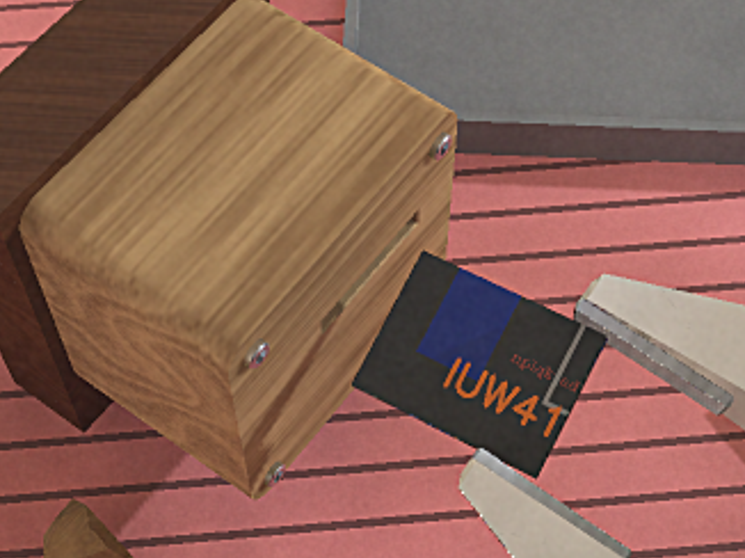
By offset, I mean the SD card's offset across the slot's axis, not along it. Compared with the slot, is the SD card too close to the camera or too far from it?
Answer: Too close

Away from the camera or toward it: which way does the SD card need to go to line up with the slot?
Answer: away

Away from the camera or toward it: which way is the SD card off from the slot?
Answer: toward

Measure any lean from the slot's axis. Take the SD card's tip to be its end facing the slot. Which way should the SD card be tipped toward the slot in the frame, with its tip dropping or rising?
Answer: rising

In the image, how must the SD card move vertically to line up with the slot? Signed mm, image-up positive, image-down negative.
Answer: +4.9 mm
